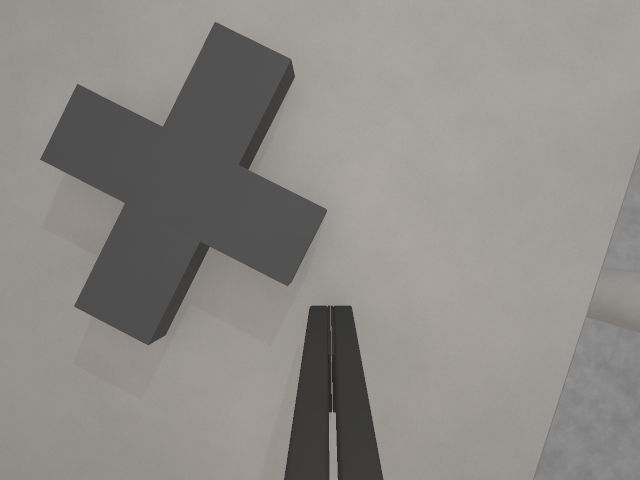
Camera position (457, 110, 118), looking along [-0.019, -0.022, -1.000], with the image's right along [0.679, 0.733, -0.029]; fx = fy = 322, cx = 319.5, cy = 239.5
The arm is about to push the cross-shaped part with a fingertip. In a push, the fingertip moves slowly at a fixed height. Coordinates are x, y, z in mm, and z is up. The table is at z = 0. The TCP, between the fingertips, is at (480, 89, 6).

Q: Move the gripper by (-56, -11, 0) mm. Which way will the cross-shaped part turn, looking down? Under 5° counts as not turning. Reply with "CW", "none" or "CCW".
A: none
